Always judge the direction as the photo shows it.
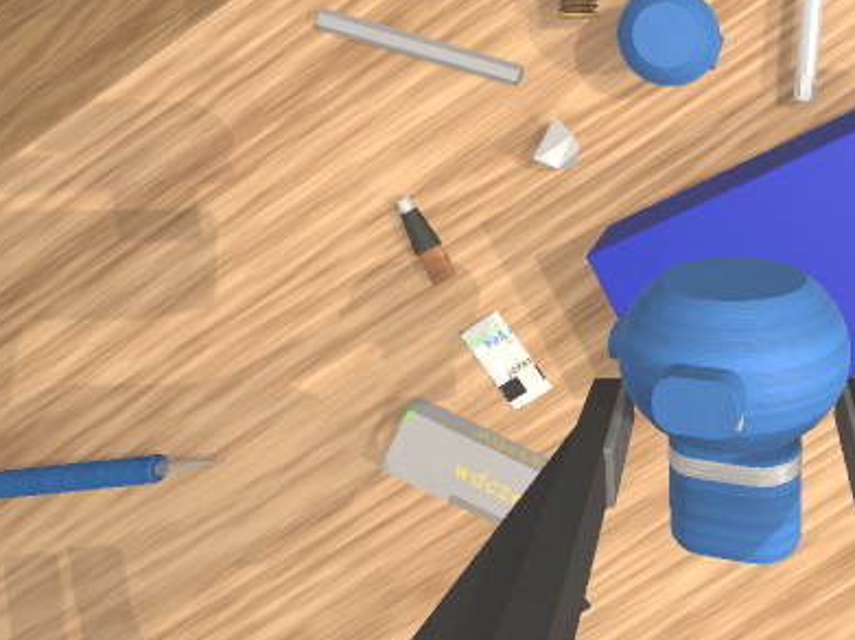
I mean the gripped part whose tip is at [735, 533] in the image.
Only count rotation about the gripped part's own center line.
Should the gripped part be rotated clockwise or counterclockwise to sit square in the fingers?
counterclockwise

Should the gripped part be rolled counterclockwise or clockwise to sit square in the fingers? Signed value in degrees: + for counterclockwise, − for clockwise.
15
